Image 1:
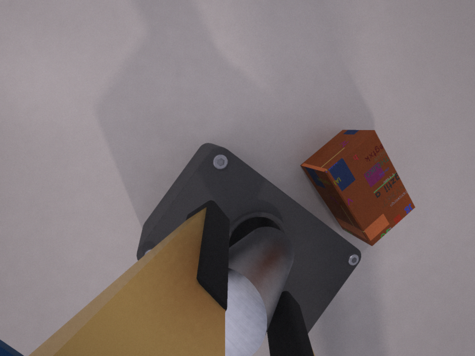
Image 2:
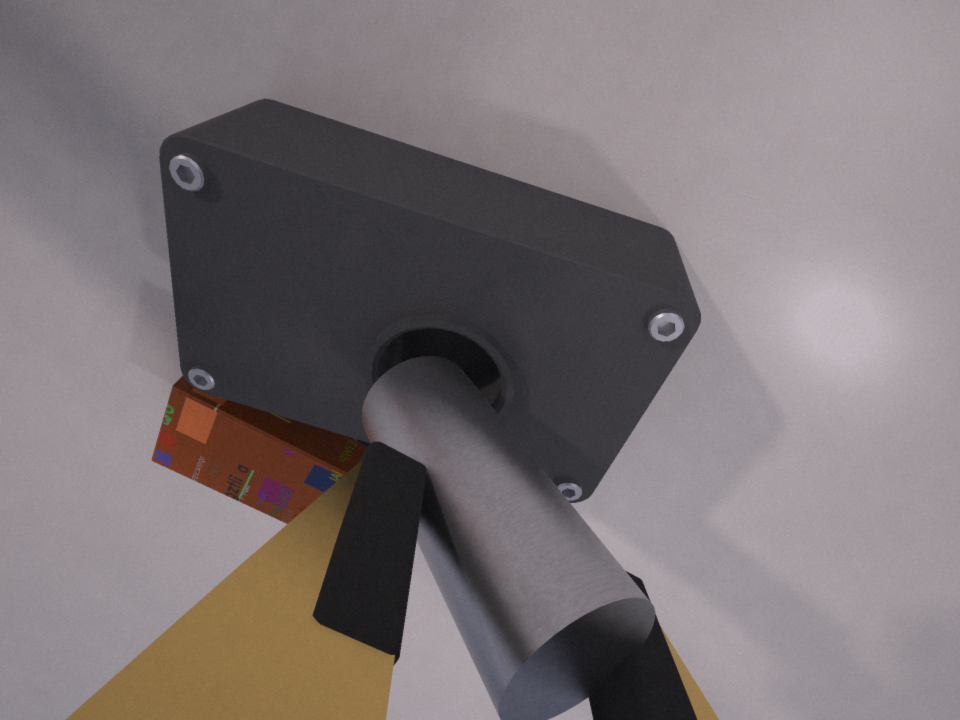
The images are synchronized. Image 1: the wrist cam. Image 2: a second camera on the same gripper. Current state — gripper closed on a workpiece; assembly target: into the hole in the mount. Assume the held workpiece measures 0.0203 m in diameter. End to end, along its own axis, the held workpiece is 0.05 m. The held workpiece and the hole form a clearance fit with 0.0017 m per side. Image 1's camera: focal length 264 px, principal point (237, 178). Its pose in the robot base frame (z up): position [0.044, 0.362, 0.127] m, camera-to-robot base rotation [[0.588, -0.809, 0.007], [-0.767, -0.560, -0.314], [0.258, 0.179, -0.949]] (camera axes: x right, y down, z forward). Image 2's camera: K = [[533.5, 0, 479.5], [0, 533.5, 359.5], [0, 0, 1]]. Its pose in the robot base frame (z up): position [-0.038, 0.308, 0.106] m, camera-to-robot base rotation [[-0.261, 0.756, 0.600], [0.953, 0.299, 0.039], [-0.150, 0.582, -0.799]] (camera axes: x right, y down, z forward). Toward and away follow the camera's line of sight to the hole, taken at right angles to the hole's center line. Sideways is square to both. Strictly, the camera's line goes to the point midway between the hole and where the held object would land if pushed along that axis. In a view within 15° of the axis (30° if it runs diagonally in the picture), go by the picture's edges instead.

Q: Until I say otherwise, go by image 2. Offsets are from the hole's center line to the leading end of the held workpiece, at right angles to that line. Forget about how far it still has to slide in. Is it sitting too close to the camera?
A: No
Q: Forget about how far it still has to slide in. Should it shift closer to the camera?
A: Yes
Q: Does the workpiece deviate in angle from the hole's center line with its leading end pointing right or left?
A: Left
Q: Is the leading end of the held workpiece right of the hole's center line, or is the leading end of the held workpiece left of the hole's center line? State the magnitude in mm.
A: 2.2 mm left
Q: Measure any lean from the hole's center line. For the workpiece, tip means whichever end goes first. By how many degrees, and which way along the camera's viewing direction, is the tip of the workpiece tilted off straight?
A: 14.5° away from the camera
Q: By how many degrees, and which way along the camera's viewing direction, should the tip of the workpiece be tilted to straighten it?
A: 14.5° toward the camera
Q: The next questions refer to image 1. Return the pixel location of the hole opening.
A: (257, 245)
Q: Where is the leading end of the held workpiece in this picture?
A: (267, 252)
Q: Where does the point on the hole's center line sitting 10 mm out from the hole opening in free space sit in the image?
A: (266, 256)
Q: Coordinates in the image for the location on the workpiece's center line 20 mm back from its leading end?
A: (255, 268)
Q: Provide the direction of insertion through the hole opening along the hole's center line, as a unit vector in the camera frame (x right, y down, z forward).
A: [-0.26, -0.18, 0.95]
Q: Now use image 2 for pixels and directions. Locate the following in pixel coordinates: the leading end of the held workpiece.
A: (417, 405)
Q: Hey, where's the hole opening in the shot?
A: (438, 384)
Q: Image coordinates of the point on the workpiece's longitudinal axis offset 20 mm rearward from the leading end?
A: (465, 480)
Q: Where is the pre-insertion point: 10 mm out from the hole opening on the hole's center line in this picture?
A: (425, 421)
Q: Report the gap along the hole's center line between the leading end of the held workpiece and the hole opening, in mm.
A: 6.0
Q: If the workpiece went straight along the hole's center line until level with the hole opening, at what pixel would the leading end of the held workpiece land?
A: (425, 384)
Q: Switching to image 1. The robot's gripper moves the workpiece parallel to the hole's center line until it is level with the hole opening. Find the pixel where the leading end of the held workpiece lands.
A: (262, 246)
